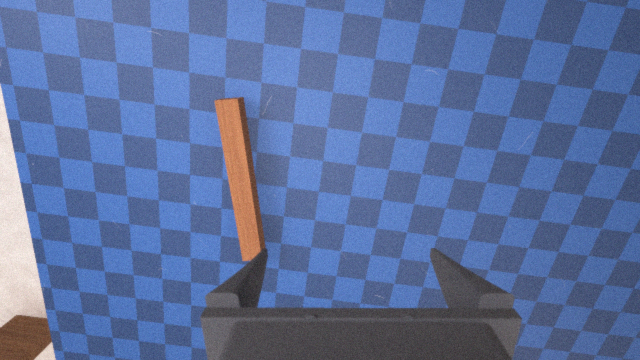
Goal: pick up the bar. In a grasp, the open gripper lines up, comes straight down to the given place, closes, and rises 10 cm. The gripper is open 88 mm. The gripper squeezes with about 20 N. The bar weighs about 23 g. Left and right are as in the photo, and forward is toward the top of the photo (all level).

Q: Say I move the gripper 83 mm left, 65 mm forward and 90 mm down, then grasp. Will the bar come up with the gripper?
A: Yes.

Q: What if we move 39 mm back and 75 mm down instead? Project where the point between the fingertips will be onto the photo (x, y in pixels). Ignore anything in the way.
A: (341, 243)

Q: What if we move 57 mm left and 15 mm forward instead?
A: (241, 227)

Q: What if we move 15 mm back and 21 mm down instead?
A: (345, 254)

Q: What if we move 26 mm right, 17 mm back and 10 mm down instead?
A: (391, 269)

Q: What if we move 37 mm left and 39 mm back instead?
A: (283, 309)

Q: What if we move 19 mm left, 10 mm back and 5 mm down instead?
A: (313, 262)

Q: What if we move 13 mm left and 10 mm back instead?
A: (323, 267)

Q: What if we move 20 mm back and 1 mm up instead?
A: (347, 284)
